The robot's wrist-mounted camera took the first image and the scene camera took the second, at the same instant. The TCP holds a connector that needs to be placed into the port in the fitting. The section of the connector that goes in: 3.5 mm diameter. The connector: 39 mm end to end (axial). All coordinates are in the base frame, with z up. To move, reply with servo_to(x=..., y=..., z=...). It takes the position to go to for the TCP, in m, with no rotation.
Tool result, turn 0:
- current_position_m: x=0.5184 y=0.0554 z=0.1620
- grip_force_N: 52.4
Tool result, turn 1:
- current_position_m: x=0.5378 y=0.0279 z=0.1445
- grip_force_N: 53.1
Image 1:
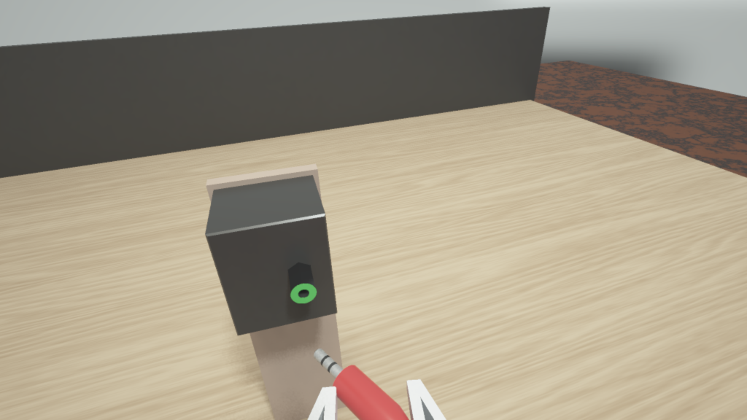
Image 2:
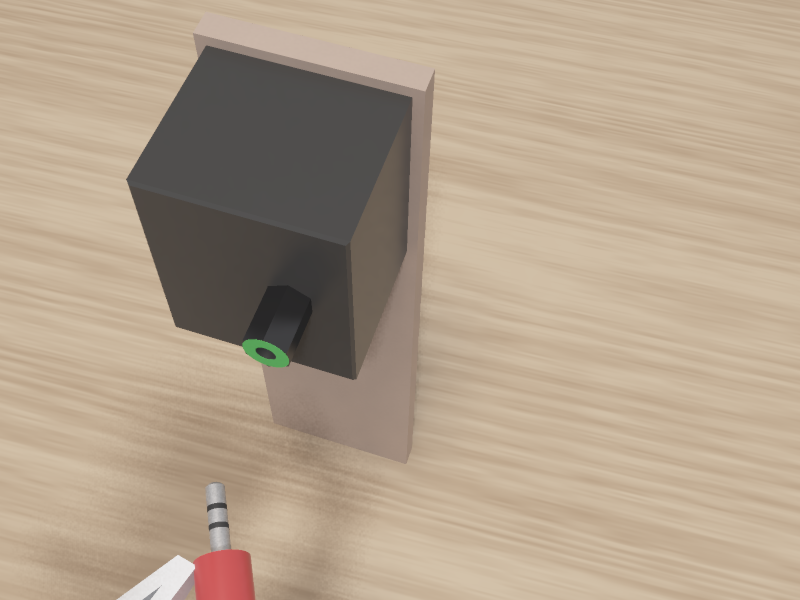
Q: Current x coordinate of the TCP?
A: 0.5378
